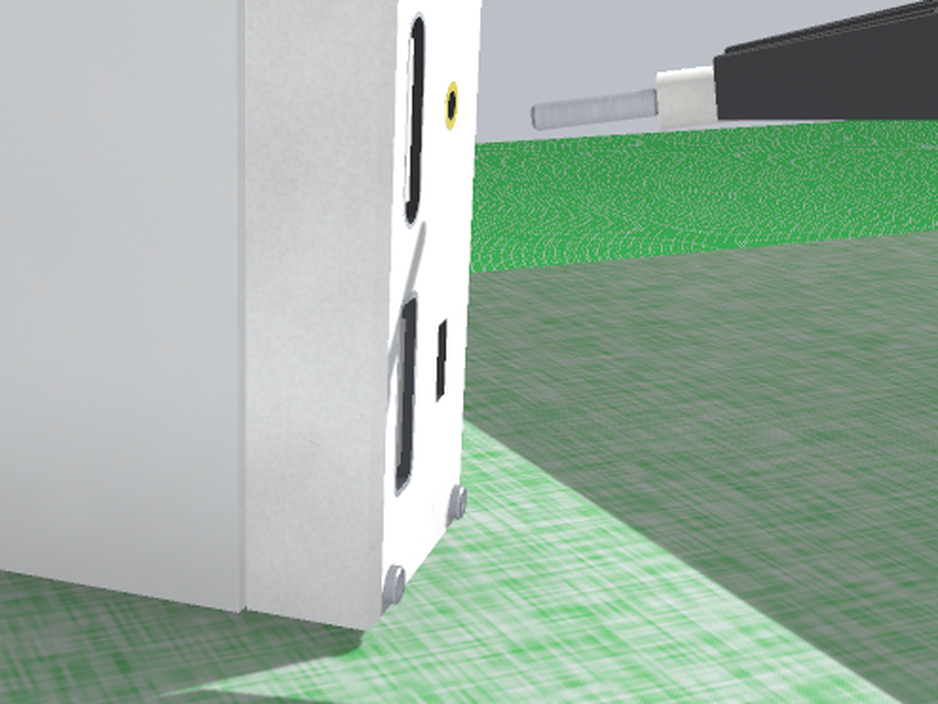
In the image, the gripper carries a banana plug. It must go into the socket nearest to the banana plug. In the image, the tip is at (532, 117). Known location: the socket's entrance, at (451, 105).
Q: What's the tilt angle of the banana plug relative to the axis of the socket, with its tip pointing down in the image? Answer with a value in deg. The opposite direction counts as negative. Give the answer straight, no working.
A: 10

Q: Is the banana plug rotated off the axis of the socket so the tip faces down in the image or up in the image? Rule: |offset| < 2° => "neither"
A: Down

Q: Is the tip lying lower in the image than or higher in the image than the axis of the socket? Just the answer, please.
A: Lower

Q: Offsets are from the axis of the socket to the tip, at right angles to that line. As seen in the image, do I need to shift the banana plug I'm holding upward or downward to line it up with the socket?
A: upward

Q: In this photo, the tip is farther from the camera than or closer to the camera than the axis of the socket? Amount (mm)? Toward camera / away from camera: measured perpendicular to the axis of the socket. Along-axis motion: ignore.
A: 0 mm
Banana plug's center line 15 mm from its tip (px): (637, 104)
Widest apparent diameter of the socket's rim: 30 px
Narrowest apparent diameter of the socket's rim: 8 px
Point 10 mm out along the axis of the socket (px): (518, 109)
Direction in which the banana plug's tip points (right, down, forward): [-0.94, 0.06, 0.33]
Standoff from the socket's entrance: 12 mm
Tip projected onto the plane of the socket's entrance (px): (451, 113)
